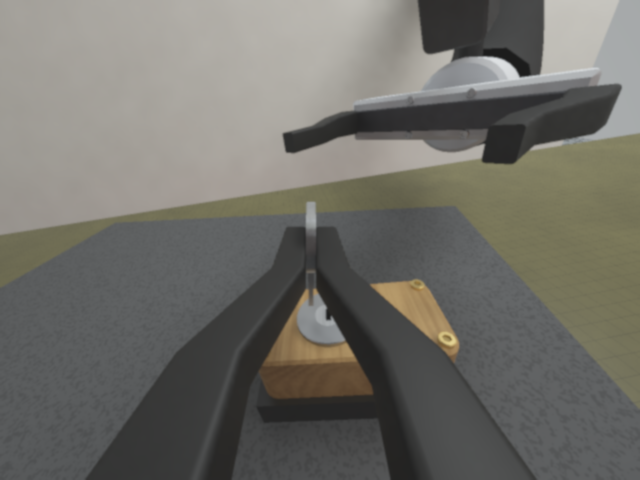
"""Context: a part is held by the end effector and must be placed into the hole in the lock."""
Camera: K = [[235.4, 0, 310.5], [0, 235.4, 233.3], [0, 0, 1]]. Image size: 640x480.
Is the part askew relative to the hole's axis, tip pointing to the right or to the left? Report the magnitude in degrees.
left, 7 deg
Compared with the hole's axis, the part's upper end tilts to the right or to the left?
right
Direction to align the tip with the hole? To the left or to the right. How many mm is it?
right, 7.4 mm
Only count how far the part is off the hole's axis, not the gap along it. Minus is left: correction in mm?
7.4 mm
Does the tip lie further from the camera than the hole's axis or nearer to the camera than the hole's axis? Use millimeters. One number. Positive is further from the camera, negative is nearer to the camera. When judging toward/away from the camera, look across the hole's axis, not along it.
0.8
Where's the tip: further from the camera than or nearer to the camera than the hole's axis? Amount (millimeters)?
further, 0.8 mm
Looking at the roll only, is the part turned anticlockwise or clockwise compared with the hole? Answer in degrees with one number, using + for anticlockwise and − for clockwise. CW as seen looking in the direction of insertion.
1
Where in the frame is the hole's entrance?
(328, 314)
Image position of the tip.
(311, 304)
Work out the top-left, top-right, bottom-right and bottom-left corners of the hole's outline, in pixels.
(325, 308), (330, 308), (331, 320), (325, 320)
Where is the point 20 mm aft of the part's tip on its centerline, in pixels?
(311, 270)
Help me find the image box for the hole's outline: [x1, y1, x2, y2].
[325, 308, 331, 320]
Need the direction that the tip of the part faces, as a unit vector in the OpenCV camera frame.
[0.00, 0.87, 0.49]
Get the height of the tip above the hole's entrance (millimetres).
7.3 mm
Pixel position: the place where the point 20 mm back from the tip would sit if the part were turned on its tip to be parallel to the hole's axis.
(305, 271)
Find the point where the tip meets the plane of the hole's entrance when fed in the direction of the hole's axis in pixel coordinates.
(312, 315)
